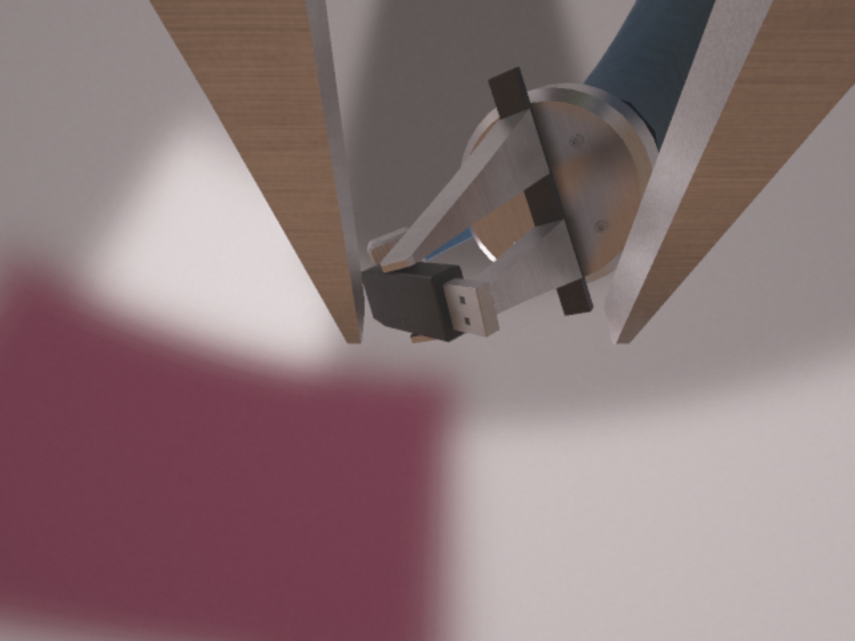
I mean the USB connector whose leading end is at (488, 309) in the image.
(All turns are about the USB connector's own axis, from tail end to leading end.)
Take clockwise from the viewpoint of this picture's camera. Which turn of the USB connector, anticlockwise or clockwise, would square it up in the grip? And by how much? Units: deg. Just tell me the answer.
3° anticlockwise
